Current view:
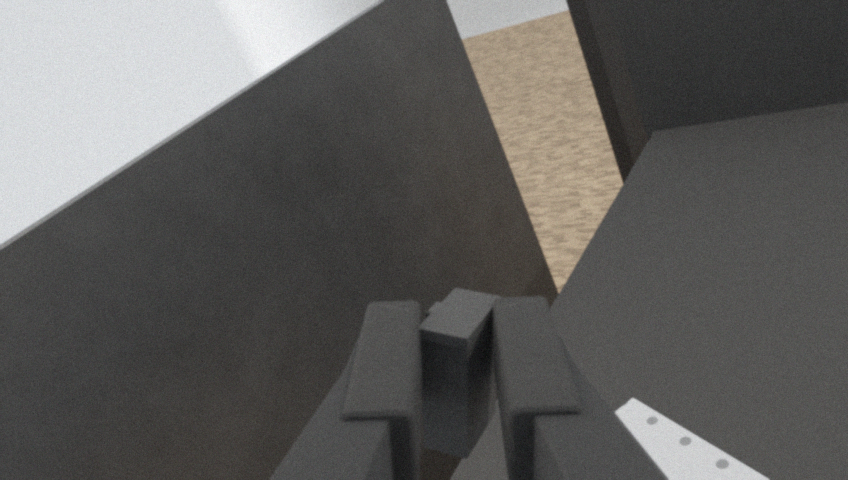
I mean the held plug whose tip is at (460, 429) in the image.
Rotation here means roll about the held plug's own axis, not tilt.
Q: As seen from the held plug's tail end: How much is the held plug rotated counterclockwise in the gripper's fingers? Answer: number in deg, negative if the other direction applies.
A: -24

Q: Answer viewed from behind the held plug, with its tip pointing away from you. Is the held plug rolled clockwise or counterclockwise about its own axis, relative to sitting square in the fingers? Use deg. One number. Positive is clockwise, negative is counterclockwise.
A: 24

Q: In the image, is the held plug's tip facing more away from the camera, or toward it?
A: away
